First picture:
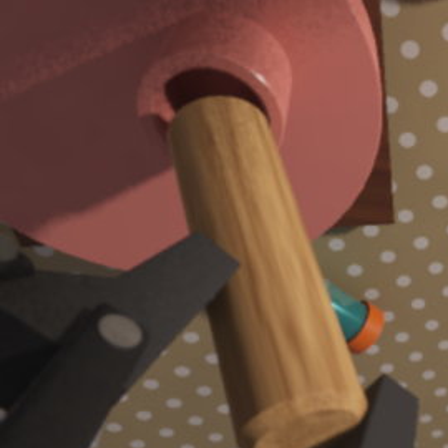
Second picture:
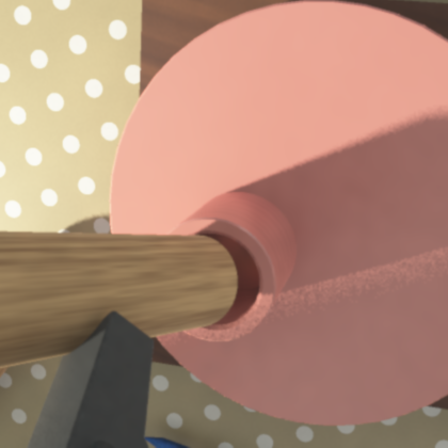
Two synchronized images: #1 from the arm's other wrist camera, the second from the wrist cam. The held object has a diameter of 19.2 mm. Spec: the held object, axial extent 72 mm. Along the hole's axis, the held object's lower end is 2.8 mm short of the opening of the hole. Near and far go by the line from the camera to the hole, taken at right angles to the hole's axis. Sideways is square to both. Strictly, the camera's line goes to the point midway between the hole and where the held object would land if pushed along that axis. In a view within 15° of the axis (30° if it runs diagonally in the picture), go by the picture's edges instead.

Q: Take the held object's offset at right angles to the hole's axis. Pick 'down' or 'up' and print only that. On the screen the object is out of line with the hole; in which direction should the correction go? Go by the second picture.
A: down
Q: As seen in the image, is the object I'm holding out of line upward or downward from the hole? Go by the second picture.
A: upward
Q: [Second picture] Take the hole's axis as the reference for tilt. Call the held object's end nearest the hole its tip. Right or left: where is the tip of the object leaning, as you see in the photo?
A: right
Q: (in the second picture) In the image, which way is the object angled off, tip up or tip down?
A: Tip down
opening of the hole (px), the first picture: [212, 119]
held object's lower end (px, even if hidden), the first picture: [218, 128]
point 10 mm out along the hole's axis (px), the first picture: [204, 141]
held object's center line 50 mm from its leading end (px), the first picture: [274, 320]
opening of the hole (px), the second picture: [211, 281]
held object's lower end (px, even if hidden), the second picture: [201, 280]
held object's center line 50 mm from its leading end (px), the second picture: [34, 295]
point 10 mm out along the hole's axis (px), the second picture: [197, 297]
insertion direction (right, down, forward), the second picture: [0.19, -0.21, 0.96]
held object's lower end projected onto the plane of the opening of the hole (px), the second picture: [205, 276]
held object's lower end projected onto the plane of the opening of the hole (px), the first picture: [220, 122]
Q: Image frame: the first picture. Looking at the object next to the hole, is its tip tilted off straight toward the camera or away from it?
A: Its tip is tilted off toward the camera.
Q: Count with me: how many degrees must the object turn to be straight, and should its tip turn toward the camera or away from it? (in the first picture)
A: 7 degrees, away from the camera.
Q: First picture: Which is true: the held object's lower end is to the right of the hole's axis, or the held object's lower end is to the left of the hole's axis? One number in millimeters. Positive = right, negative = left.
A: 1.7
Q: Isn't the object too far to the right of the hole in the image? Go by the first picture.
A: Yes
